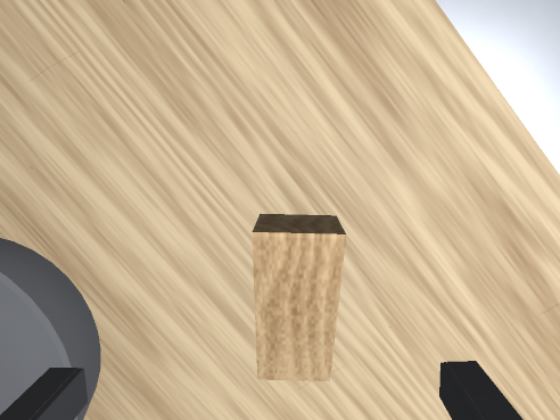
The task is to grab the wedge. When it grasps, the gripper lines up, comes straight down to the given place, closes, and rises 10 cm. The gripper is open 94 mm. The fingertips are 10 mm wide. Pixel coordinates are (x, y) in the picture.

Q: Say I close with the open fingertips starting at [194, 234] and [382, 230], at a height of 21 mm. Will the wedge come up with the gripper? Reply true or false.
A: true
